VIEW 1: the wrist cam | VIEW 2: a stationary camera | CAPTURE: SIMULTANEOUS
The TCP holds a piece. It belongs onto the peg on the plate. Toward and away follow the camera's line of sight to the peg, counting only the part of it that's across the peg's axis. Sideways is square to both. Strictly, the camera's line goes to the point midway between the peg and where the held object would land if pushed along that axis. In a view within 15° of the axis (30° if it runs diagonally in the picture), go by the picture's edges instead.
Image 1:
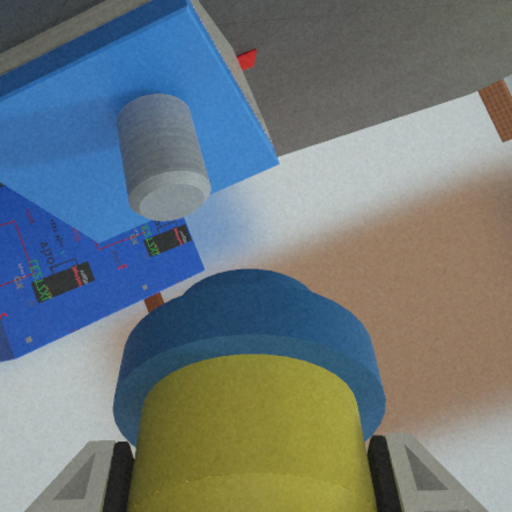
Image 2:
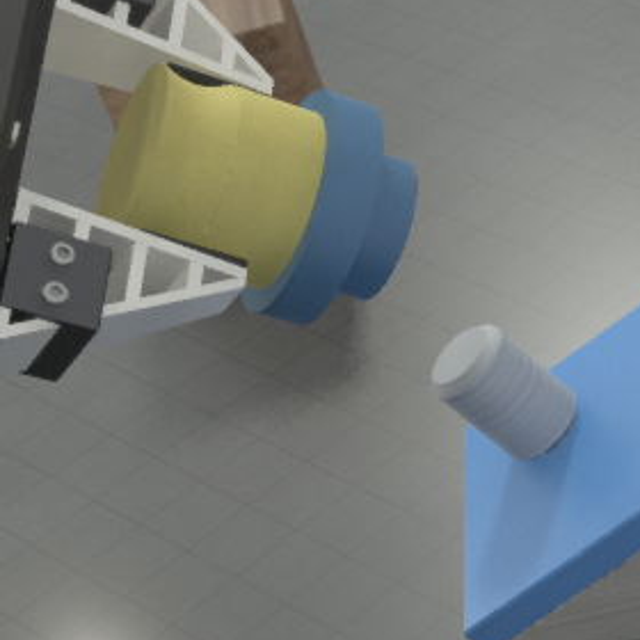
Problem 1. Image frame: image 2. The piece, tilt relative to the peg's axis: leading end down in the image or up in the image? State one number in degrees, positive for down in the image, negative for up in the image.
-23
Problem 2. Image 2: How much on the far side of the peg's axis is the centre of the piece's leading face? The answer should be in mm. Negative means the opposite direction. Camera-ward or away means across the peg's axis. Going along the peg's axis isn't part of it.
4.0
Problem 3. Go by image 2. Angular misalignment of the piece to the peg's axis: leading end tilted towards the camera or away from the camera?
Towards
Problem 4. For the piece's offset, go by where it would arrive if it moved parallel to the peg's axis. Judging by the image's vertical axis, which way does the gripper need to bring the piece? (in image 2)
Down
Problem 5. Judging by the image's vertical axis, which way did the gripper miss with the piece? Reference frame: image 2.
Up
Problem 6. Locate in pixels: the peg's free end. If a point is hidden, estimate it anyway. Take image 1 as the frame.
(172, 203)
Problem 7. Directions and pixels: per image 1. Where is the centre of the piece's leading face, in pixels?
(247, 317)
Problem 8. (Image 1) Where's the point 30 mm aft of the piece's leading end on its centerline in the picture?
(251, 482)
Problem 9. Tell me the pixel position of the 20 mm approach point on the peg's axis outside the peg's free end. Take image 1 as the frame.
(190, 287)
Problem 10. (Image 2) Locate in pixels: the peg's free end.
(458, 355)
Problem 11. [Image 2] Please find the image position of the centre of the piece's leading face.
(385, 231)
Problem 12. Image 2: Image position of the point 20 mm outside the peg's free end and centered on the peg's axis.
(387, 295)
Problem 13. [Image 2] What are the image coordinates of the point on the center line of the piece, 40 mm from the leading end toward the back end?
(182, 168)
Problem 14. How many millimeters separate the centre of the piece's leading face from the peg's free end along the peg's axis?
27.7 mm
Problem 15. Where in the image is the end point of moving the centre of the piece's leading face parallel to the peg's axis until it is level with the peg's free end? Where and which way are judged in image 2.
(484, 314)
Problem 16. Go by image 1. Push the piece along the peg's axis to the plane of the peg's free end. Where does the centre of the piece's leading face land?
(215, 202)
